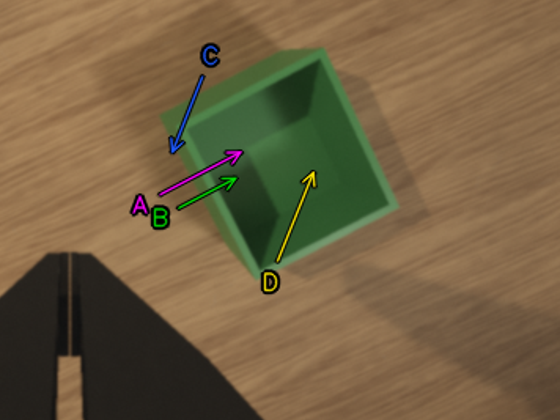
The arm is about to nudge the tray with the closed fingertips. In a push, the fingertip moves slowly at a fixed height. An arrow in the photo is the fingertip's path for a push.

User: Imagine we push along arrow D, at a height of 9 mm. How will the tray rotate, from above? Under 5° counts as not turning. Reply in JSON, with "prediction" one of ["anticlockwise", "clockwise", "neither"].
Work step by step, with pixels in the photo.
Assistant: The push goes from (277, 261) to (313, 172).
In the photo, it goes mostly up.
The center of mass is at (266, 156). Projected to the push's height, it's at (259, 152).
The push's line passes right of the center of mass.
Pushing up, right of the center of mass, turns it counterclockwise.
Answer: {"prediction": "anticlockwise"}
